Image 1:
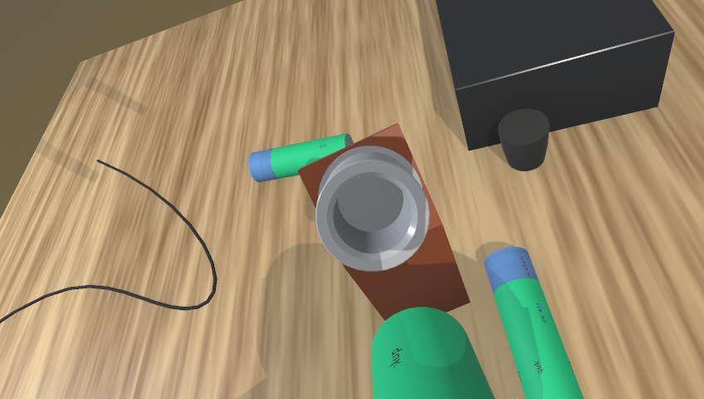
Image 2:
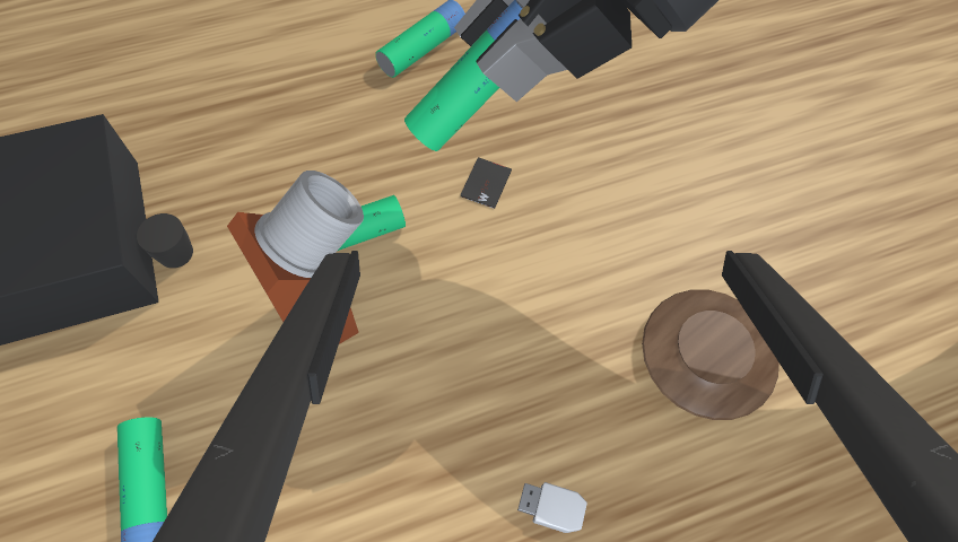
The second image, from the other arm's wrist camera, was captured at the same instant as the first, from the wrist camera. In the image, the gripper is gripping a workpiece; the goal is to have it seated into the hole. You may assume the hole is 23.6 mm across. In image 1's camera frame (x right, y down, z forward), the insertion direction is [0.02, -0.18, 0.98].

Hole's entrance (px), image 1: (372, 217)
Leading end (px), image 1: (420, 351)
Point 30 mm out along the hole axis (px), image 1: (374, 244)
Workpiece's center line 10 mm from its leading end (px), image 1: (426, 380)
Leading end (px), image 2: (421, 134)
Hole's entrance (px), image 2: (333, 197)
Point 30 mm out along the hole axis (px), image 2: (372, 149)
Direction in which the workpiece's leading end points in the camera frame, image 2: [-0.70, 0.64, 0.34]
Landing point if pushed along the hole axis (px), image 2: (364, 201)
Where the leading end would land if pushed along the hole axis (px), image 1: (402, 280)
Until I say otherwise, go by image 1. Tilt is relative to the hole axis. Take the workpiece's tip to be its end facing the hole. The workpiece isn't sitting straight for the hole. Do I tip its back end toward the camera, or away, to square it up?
Toward
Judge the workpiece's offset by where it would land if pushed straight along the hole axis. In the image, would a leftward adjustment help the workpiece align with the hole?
Yes
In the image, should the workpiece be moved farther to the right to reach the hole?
No
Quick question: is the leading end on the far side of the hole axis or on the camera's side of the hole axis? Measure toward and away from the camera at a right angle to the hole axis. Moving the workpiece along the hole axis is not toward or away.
Far side
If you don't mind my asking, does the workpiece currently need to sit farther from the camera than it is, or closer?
closer
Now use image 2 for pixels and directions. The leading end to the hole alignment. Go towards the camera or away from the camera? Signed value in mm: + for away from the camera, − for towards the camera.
-18.2
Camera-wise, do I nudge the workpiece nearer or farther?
nearer
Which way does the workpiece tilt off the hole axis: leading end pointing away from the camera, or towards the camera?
Towards
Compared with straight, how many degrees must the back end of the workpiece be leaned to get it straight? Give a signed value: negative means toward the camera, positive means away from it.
-2°
